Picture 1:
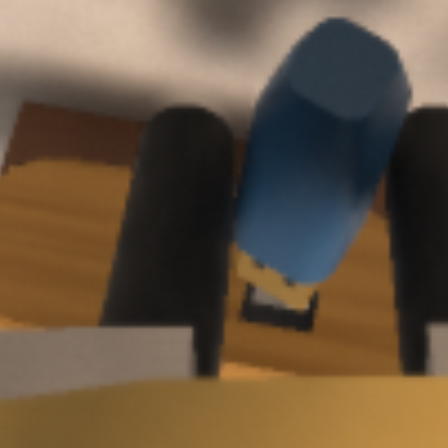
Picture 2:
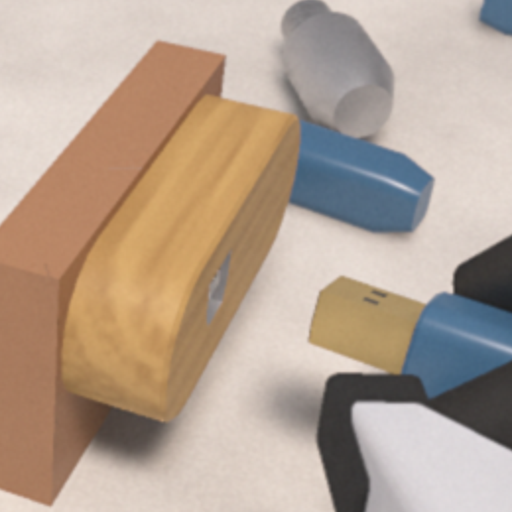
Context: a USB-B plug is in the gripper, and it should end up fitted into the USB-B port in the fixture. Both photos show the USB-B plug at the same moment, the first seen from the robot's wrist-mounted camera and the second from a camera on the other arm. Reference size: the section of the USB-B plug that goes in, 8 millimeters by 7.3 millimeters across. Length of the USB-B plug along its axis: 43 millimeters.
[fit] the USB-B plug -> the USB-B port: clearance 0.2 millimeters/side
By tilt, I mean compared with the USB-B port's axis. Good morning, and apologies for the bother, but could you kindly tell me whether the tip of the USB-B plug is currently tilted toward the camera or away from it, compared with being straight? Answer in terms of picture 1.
Away
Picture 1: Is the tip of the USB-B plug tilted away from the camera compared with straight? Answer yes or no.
yes
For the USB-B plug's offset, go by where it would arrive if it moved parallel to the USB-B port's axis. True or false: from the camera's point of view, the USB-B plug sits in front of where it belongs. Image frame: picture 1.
True
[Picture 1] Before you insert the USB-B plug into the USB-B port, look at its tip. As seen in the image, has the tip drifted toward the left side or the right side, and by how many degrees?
The left side, 7 degrees
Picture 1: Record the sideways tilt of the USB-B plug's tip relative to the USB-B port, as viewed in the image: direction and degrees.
Left, 7°
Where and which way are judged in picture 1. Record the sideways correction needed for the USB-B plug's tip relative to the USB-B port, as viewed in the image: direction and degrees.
Right, 7°
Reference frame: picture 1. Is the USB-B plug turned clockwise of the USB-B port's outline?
Yes.
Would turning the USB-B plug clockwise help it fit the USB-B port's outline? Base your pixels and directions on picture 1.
No.
